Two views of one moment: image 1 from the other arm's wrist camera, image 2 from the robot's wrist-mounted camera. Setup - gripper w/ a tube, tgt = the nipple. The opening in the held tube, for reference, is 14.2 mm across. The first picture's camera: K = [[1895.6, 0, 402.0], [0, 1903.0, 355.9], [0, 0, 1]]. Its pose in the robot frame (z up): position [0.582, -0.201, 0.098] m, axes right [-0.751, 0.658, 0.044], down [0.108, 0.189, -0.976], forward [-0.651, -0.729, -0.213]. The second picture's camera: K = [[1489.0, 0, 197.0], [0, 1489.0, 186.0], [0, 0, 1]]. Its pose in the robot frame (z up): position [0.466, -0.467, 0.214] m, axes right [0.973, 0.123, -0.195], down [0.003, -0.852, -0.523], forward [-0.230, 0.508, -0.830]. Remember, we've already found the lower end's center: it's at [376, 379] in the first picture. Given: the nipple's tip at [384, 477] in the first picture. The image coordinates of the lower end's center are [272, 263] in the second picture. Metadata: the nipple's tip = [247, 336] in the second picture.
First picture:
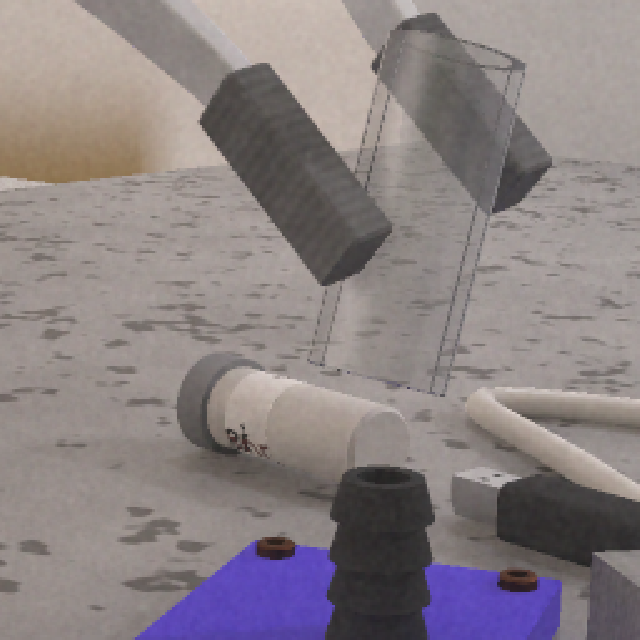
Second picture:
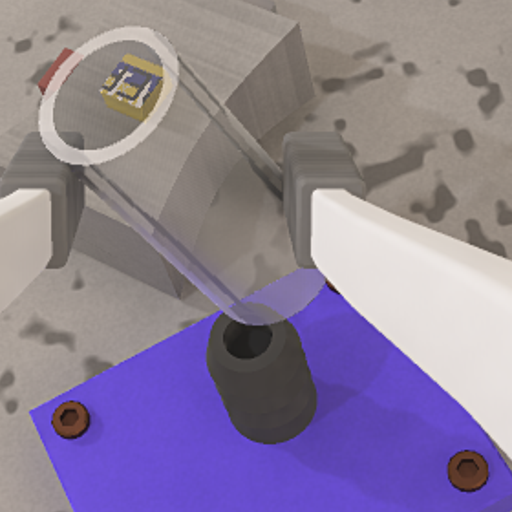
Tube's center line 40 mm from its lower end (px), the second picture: [117, 104]

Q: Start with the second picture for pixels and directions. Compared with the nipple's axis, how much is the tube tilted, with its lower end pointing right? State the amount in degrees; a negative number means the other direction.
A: 15.9

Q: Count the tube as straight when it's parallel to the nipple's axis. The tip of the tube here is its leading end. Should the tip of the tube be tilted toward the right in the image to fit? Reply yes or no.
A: no

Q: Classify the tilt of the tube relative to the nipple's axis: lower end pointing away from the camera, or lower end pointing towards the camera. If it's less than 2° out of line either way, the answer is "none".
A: Towards

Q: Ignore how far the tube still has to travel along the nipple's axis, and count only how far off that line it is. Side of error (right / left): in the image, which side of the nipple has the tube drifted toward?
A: Right

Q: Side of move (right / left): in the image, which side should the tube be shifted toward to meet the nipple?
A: Left

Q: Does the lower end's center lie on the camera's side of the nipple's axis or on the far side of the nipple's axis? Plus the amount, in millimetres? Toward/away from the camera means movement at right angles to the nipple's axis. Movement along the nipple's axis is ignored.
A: Far side, 1.4 mm

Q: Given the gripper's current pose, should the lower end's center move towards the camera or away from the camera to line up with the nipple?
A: Towards
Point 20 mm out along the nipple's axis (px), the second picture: [221, 267]
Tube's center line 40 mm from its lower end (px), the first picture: [453, 67]
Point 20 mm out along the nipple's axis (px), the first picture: [390, 325]
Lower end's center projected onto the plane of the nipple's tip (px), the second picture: [288, 313]
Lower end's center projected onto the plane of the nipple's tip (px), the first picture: [371, 490]
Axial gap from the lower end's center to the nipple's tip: 14.4 mm
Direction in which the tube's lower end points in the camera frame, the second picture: [0.47, 0.48, 0.74]

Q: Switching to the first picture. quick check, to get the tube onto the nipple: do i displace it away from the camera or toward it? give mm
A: away from the camera, 6.4 mm

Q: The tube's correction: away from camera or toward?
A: Away from the camera.
